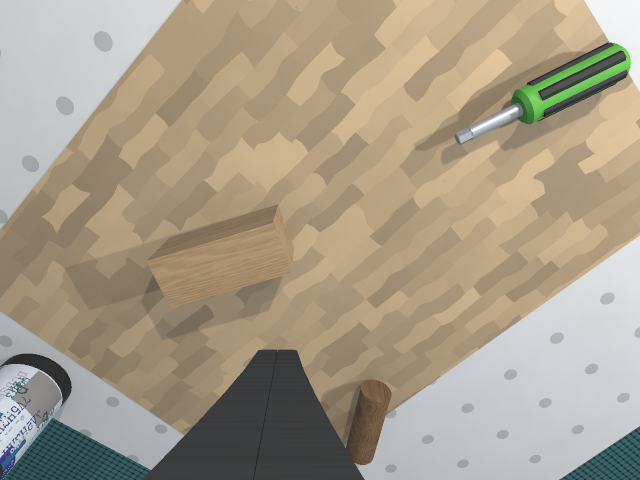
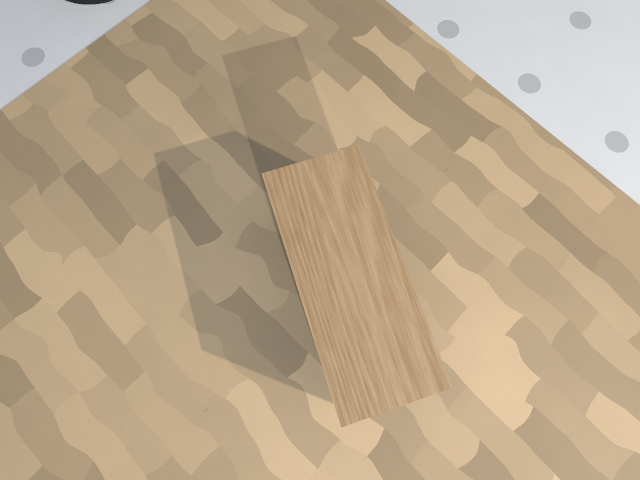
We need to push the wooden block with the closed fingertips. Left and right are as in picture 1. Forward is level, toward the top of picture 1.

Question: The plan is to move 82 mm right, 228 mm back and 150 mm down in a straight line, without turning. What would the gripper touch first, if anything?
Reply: Nothing
